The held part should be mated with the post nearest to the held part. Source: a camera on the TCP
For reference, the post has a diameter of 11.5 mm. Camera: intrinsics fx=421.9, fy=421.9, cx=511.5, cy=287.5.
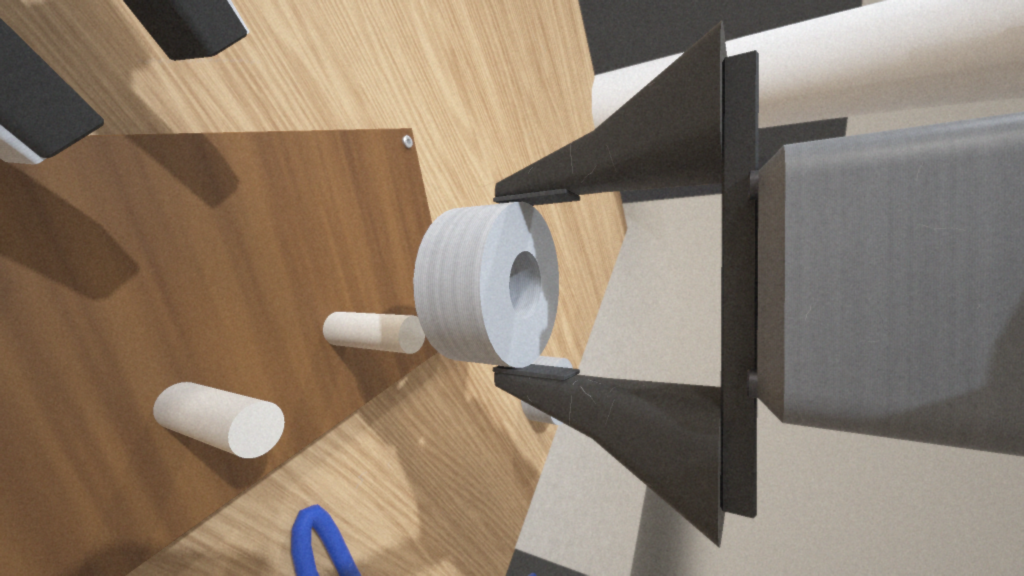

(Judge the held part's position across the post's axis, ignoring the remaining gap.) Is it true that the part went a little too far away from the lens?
Yes
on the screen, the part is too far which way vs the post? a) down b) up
b
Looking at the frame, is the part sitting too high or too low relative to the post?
Too high
